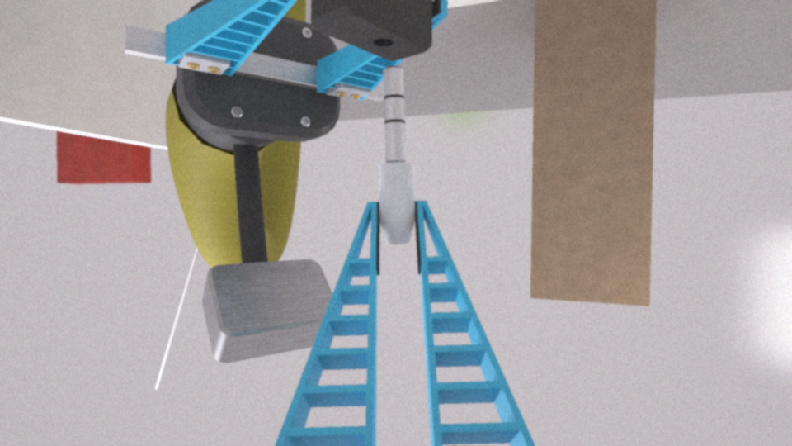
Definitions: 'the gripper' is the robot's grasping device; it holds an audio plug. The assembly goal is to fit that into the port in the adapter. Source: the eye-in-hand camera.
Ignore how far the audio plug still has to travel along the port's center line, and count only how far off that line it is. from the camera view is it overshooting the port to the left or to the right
to the right
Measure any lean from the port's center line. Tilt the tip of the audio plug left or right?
Right
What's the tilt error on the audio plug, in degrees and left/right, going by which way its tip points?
2.1° left
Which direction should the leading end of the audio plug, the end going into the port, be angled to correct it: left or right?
right
